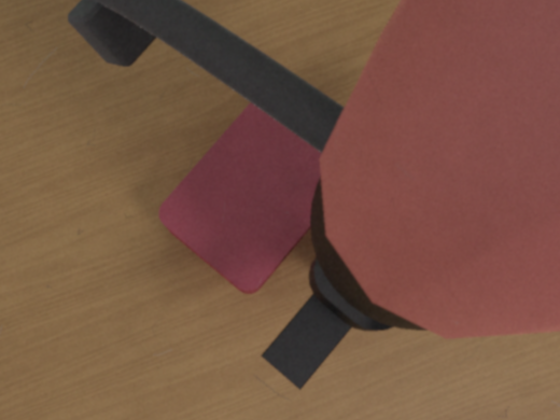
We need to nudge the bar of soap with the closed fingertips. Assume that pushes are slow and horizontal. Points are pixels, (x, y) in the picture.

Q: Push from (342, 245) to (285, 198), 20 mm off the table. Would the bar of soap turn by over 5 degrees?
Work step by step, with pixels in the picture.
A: In the picture, it goes mostly left.
The center of mass is at (264, 187).
The push's line passes through the center of mass.
Pushing left, through the center of mass, slides it with almost no turn.
Answer: No
